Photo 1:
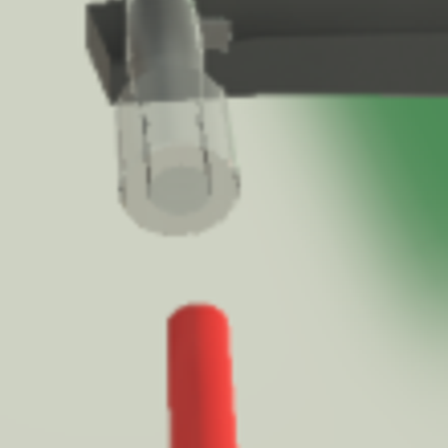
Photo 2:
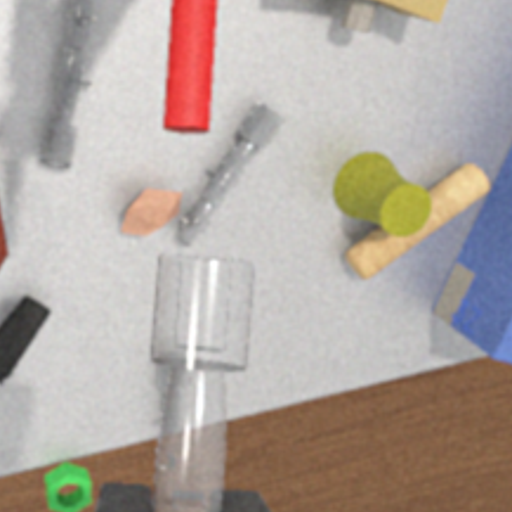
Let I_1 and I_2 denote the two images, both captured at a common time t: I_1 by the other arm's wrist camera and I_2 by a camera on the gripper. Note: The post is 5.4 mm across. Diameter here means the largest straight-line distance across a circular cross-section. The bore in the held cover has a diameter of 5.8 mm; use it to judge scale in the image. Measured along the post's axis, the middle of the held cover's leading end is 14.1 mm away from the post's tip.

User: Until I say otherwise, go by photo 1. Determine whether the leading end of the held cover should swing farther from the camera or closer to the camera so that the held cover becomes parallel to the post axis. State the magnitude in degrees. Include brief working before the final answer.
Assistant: Leading end at [180, 191]
30 mm back along its center line: [160, 17]
If it were straight, that would be at [173, 15]
The difference has a component of 2.0 px farther from the camera
At about 8.05 px/mm, that's 2.0 / 8.05 = 0.2 mm
Its rear end leans asin(0.2 / 30) = 0° that way
Answer: 0°
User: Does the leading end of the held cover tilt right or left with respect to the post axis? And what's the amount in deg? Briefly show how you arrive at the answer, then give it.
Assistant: Leading end at [180, 191]
30 mm back along its center line: [160, 17]
If it were straight, that would be at [173, 15]
The difference has a component of 12.9 px left
At about 9.46 px/mm, that's 12.9 / 9.46 = 1.4 mm
Its rear end leans asin(1.4 / 30) = 3° that way, so its leading end points right
Answer: right, 3°
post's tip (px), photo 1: [197, 326]
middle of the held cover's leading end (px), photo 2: [206, 257]
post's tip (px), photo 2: [186, 129]
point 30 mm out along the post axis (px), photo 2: [168, 396]
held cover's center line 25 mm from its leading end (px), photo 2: [189, 476]
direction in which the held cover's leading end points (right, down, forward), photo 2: [0.08, -1.00, -0.02]
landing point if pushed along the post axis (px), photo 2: [214, 133]
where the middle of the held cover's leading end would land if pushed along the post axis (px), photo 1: [184, 296]
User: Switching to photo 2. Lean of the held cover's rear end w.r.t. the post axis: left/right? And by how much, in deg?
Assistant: left, 1°
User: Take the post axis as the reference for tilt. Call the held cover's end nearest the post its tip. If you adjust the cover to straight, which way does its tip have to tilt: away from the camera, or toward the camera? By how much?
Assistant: Away from the camera, 2 degrees
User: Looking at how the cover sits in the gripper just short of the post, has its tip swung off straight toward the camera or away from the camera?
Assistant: Its tip has swung 2° toward the camera.
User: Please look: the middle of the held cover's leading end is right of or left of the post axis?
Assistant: right
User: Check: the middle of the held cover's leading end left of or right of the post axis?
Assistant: right
